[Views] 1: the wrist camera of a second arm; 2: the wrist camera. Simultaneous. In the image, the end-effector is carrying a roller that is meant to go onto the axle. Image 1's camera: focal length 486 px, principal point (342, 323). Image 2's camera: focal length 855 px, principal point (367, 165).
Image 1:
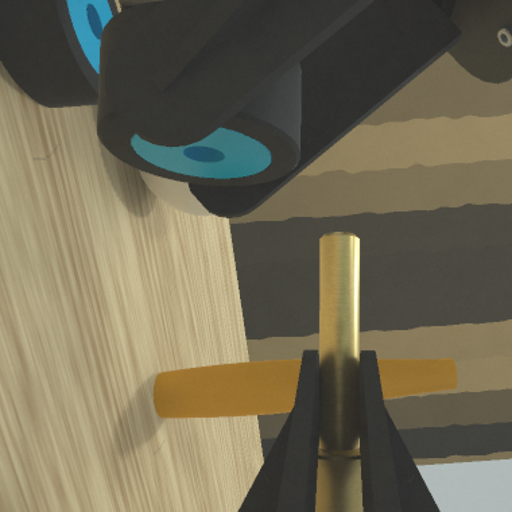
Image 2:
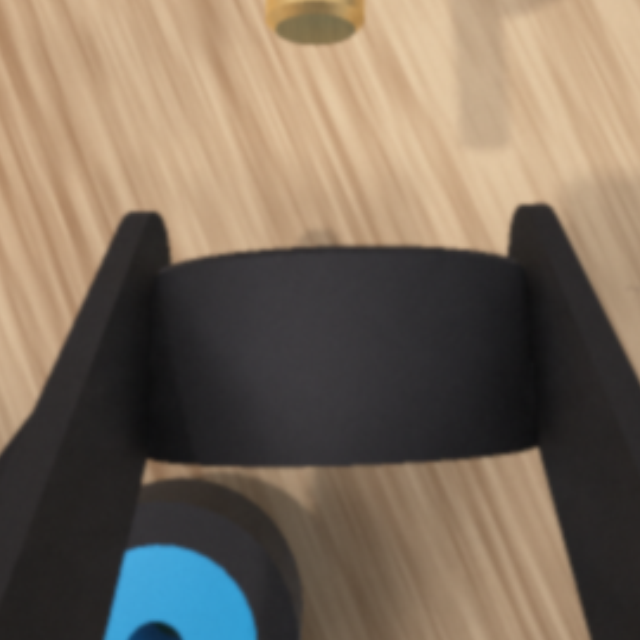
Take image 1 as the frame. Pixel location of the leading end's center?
(204, 154)

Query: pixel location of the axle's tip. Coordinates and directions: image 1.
(339, 235)

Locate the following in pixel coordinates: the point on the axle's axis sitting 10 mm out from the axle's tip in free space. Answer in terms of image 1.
(339, 190)

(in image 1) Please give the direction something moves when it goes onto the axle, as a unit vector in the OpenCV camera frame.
[0.00, 1.00, -0.06]

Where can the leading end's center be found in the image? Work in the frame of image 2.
(340, 272)

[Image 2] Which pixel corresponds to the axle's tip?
(315, 30)

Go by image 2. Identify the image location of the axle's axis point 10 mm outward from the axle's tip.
(316, 143)

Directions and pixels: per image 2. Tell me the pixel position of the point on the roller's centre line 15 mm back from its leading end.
(343, 409)

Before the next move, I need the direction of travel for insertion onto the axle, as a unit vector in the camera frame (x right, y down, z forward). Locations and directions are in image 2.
[-0.03, -0.97, 0.24]

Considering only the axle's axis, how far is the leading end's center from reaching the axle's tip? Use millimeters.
17 mm

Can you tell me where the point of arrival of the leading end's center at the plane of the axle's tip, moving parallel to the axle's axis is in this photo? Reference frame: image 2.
(338, 127)

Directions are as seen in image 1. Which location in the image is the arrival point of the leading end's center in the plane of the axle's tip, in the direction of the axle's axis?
(202, 233)

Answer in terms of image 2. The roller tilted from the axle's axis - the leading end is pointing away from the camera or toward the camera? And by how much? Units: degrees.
0 degrees

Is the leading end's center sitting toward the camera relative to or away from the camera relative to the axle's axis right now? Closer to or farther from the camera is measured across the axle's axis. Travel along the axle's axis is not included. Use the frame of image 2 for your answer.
away

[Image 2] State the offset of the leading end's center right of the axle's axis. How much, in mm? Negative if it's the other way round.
2

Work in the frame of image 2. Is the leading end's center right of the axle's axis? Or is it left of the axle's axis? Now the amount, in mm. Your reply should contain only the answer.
right, 2 mm

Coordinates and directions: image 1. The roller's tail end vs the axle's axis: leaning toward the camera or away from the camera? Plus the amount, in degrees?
0 degrees
